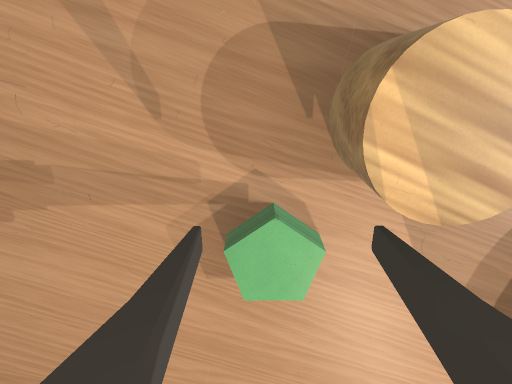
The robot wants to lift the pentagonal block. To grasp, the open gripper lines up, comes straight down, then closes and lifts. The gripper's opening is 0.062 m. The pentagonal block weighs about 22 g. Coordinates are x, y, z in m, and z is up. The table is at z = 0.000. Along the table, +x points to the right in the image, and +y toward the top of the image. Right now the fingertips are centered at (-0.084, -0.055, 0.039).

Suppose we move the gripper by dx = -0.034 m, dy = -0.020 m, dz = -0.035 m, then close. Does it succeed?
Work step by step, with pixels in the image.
Open fingertips: (149, 237) and (273, 236)
Their height above the table: 0.004 m
Way in: a finger hits the pentagonal block at (275, 257).
Answer: No.

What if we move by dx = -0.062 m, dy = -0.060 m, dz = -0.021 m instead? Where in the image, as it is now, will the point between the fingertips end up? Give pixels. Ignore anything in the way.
(155, 322)

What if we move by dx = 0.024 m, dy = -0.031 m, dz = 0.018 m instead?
(357, 342)
